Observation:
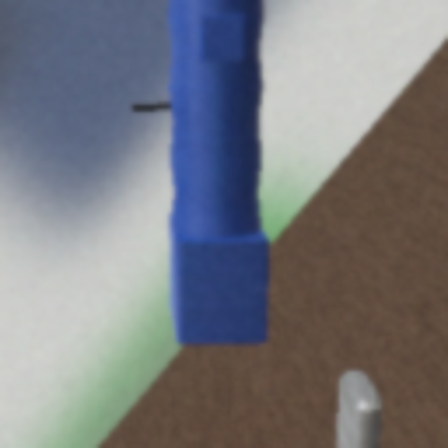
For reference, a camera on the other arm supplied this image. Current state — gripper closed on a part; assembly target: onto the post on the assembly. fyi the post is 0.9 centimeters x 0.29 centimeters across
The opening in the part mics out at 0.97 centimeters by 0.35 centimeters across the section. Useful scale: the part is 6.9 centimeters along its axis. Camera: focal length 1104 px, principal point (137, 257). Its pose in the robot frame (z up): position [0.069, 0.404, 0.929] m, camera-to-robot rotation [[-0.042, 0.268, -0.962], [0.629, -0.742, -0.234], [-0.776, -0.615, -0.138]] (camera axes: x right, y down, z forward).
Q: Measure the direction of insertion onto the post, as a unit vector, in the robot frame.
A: [0.00, -0.77, -0.64]
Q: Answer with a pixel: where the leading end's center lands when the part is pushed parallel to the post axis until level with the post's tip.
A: (215, 384)
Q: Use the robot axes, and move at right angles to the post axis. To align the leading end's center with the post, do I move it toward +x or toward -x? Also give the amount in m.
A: 0.0002 m +x
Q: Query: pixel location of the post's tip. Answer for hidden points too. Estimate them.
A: (360, 385)
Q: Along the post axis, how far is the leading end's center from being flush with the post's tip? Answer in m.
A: 0.0063 m
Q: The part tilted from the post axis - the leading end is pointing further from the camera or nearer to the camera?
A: Nearer
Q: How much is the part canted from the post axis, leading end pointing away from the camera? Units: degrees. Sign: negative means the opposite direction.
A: -3
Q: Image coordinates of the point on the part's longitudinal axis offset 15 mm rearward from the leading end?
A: (215, 166)
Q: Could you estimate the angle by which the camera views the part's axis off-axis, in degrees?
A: 74
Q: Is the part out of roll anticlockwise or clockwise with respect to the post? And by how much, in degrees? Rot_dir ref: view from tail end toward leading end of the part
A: 2° anticlockwise
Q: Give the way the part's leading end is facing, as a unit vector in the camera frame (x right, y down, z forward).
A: [0.02, 0.97, 0.22]
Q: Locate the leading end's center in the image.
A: (215, 323)
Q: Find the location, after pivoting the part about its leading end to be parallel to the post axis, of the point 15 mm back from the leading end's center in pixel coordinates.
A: (216, 167)
